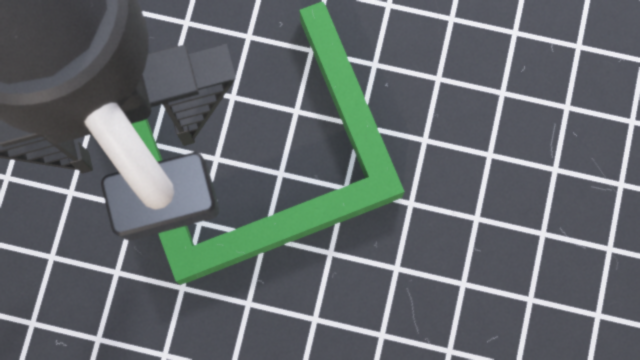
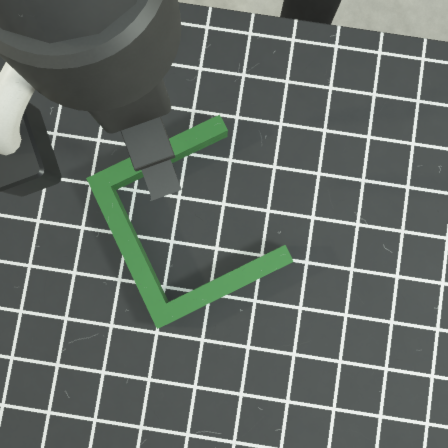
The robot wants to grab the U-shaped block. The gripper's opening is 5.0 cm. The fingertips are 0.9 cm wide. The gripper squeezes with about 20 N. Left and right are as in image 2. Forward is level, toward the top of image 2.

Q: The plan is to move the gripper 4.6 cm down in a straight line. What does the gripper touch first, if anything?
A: Nothing
